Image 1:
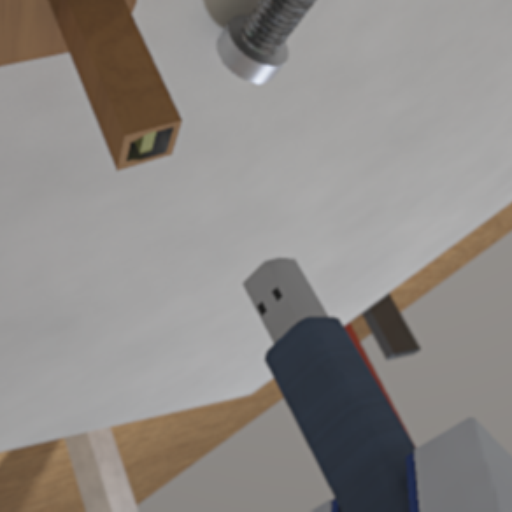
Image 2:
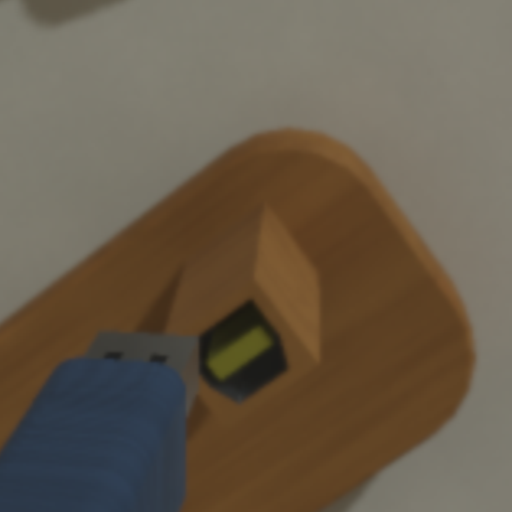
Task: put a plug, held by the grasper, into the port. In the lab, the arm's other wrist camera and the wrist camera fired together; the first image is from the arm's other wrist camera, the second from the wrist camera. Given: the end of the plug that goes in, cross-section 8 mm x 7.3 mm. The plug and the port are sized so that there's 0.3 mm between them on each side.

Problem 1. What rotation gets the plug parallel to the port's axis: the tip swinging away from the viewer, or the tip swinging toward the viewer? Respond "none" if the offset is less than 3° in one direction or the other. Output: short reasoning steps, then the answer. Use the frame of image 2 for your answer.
If it were straight, the plug would be seen about 18° from end-on
It's seen about 24° from end-on
Its back end leans 24 - 18 = 6° away from the viewer, so its tip points toward the viewer
Final answer: away
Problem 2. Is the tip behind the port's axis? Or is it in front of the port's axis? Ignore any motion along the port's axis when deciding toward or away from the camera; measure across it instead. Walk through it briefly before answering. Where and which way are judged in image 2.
Image 2: tip at (149, 375), port at (239, 355)
Image 1: tip at (266, 272), port at (149, 145)
Let g be the gap along the axis, d the offset away from image 2's camera, and s the offset to the right in image 2
s ≈ -7.3 mm
In image 2 it looks 2.5 mm out along the axis: 0.29 g + 0.96 d + 0.07 s = 2.5
In image 1 it looks 27.3 mm out along the axis: 0.88 g - 0.43 d + 0.17 s = 27.3
Solving: g = 29.6 mm, d = -5.8 mm
Final answer: in front
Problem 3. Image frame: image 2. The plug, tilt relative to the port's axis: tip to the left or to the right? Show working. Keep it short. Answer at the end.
Tip at (149, 375)
20 mm back along its center line: (96, 480)
If it were straight, that would be at (123, 462)
The difference has a component of 23.3 px to the left
At about 14.5 px/mm, that's 23.3 / 14.5 = 1.6 mm
Its back end leans asin(1.6 / 20) = 5° that way, so its tip points to the right
Final answer: right
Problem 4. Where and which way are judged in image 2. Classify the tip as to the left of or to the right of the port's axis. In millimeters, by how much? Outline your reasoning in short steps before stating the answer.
Tip at (149, 375), port at (239, 355)
Gap along the axis ≈ 29.5 mm
Pushed straight in, it lands at (177, 284)
Its miss has a component of 75.8 px to the left
Scale that way ≈ 10.39 px/mm
Offset = 75.8 / 10.39 = 7.3 mm
Final answer: left, 7.3 mm
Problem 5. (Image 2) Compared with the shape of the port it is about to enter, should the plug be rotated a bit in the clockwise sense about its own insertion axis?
No
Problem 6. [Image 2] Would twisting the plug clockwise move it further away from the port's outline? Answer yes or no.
Yes
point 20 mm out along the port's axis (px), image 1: (192, 243)
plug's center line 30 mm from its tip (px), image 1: (362, 446)
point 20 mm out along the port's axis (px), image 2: (230, 422)
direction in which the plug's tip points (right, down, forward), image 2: [0.21, -0.44, 0.87]
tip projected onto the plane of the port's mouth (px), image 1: (197, 130)
